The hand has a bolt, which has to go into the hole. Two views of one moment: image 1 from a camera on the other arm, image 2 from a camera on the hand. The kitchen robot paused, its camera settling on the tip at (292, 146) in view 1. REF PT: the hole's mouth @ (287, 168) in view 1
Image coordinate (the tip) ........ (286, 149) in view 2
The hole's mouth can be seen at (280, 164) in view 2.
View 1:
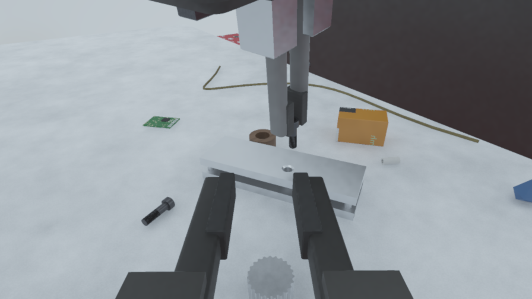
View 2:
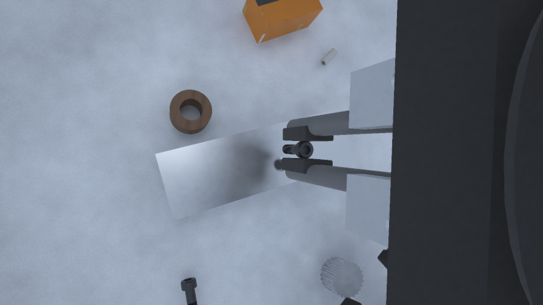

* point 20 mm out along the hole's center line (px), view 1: (288, 146)
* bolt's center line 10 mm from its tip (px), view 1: (292, 136)
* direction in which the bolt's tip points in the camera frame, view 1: [0.06, 0.75, 0.66]
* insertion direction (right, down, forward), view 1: [0.02, 0.85, 0.53]
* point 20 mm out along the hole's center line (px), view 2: (291, 160)
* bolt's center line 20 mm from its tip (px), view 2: (302, 149)
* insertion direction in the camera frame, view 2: [-0.31, 0.13, 0.94]
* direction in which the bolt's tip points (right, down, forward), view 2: [-0.38, -0.02, 0.92]
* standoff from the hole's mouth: 15.6 mm
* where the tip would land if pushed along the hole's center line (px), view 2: (278, 152)
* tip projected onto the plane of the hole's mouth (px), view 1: (292, 163)

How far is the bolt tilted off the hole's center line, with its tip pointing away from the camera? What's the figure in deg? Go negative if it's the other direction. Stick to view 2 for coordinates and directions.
-1

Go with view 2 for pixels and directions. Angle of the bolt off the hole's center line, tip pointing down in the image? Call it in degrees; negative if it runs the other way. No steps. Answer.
-10

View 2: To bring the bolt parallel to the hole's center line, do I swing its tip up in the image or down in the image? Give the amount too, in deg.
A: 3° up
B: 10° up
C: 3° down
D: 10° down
D

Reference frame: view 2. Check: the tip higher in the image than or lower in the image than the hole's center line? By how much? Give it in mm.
higher, 7.6 mm

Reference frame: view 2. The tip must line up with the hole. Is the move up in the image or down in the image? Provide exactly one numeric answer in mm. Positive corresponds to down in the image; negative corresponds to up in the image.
7.6
